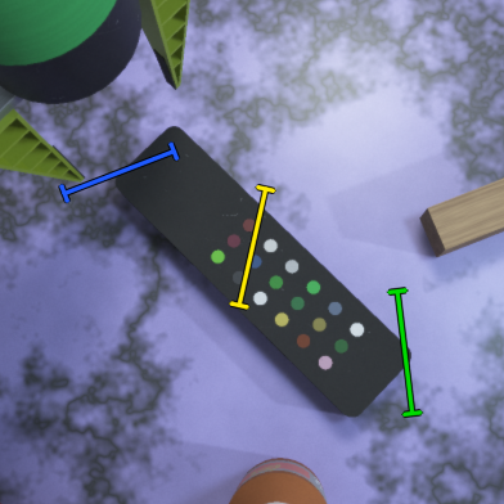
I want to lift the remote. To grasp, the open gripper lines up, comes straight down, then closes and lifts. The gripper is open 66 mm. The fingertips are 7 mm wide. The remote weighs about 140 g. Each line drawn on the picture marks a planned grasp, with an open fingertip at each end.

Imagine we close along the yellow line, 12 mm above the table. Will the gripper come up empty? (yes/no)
yes
